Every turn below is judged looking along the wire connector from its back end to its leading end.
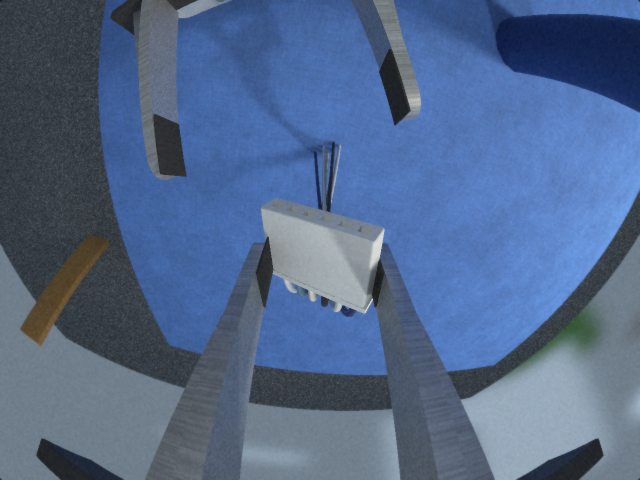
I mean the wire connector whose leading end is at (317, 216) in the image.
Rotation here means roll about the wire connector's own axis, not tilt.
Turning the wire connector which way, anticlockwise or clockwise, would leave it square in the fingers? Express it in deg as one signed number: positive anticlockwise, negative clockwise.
-31
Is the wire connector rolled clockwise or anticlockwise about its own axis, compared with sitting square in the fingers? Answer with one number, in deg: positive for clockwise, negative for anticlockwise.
-31
